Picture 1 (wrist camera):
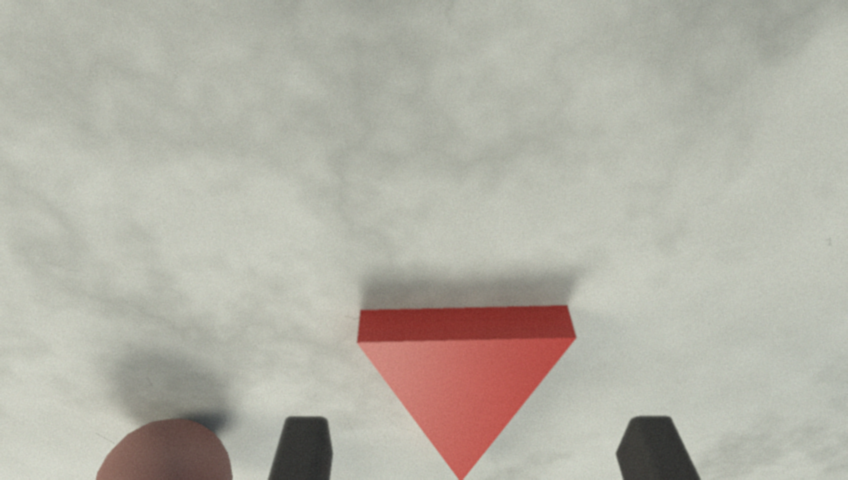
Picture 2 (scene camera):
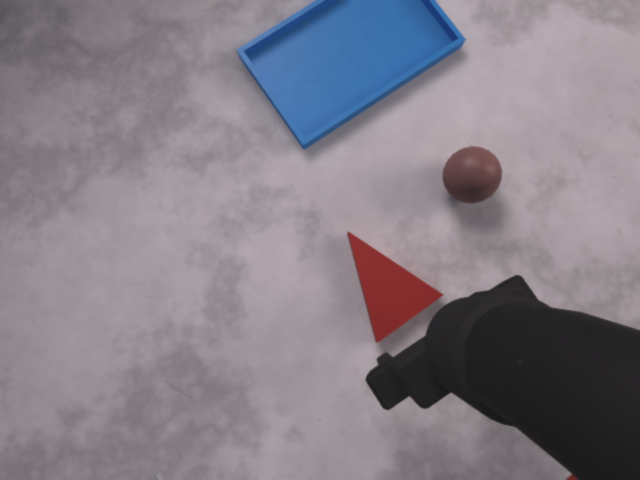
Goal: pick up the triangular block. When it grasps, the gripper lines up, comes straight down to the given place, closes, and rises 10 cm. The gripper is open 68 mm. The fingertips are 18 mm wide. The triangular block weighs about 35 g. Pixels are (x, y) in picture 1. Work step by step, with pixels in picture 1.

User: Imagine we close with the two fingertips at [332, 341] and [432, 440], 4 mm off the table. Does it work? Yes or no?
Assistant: Way in: a finger hits the triangular block at [452, 470].
Answer: No
